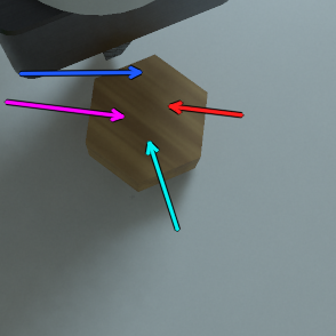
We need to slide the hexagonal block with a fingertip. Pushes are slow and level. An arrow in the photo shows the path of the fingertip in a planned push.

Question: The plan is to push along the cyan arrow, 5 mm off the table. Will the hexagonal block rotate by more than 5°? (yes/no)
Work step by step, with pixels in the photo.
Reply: The push goes from [177, 229] to [149, 143].
In the photo, it goes mostly up.
The center of mass is at [146, 125]. Projected to the push's height, it's at [145, 129].
The push's line passes through the center of mass.
Pushing up, through the center of mass, slides it with almost no turn.
Answer: no
